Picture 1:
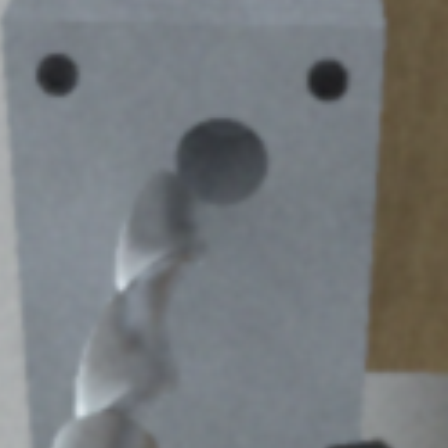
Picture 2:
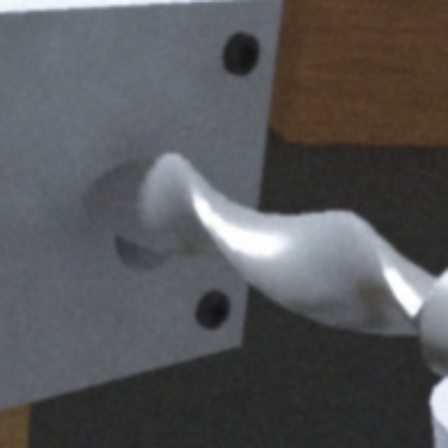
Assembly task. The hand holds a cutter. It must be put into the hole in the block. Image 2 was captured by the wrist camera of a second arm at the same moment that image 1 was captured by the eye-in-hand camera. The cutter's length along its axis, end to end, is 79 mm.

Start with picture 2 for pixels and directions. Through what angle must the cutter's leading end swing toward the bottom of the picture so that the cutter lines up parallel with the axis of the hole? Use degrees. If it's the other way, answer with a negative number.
-2

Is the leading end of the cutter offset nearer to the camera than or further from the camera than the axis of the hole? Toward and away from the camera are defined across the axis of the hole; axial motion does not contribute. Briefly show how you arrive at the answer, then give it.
Picture 2: leading end at [120, 185], hole at [152, 225]
Picture 1: leading end at [175, 207], hole at [221, 162]
Let g be the gap along the axis, d the offset away from picture 2's camera, and s the offset downward in picture 2
s ≈ -2.2 mm
In picture 2 it looks -4.4 mm out along the axis: 0.71 g + 0.7 d + 0.01 s = -4.4
In picture 1 it looks 5.2 mm out along the axis: 0.38 g - 0.86 d + 0.33 s = 5.2
Solving: g = 0.4 mm, d = -6.7 mm
So: nearer

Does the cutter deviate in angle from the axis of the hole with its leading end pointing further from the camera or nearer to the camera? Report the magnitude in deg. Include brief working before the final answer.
Leading end at [120, 185]
30 mm back along its center line: [331, 266]
If it were straight, that would be at [348, 286]
The difference has a component of 22.2 px nearer to the camera
At about 7.34 px/mm, that's 22.2 / 7.34 = 3.0 mm
Its back end leans asin(3.0 / 30) = 6° that way, so its leading end points further from the camera
So: further, 6 degrees
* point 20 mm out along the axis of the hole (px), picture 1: [213, 243]
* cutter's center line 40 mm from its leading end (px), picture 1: [116, 425]
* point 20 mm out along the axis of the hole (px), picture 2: [293, 289]
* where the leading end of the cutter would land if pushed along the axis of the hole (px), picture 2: [117, 184]
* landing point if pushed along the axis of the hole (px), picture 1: [175, 205]
